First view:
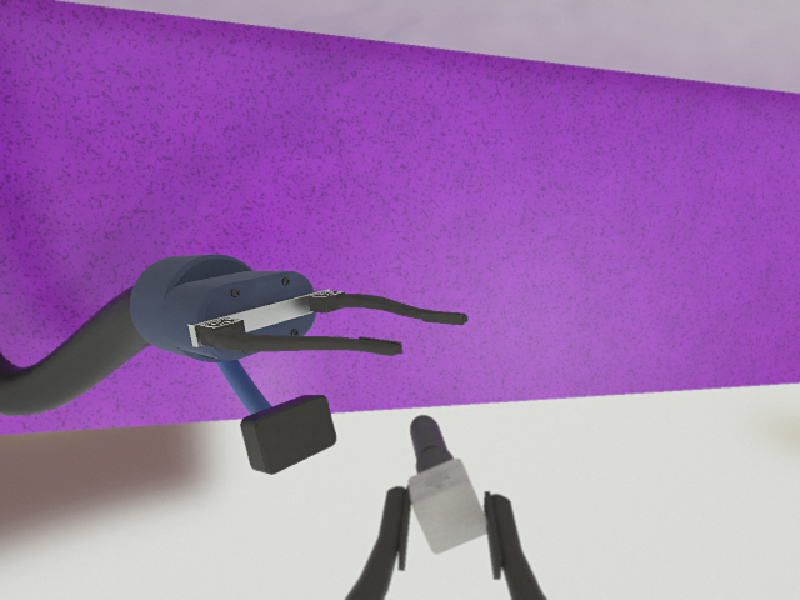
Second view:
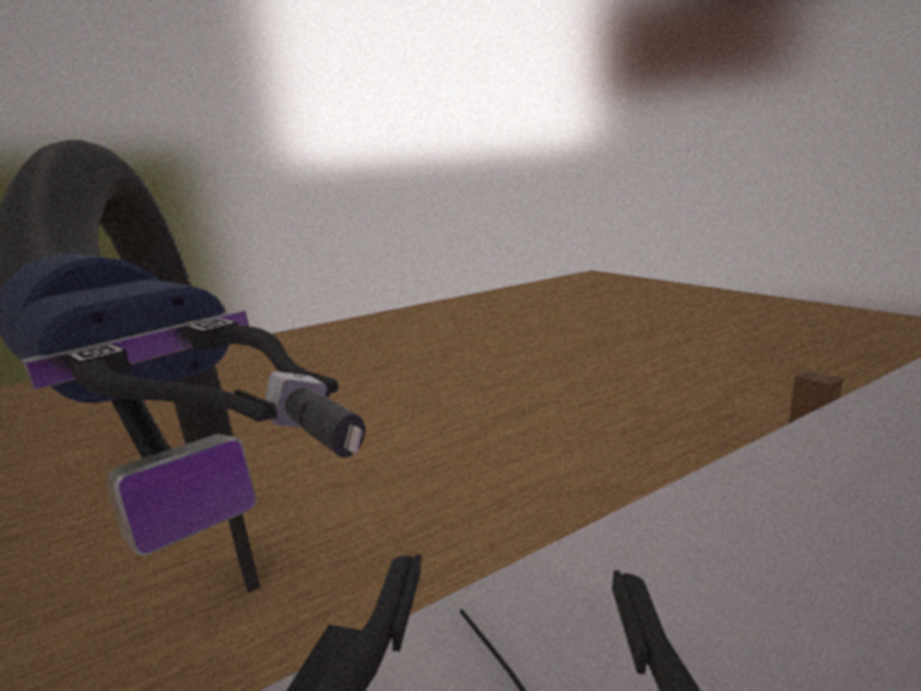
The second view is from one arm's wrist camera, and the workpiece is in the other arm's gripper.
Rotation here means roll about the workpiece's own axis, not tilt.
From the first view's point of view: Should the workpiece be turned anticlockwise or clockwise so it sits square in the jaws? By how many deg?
24° clockwise

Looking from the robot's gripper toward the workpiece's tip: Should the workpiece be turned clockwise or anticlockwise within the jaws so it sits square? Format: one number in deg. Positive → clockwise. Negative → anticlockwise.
24

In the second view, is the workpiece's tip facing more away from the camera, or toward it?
toward

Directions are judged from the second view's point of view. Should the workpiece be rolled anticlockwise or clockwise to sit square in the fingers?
anticlockwise

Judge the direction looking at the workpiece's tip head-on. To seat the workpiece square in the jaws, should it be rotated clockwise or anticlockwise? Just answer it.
anticlockwise
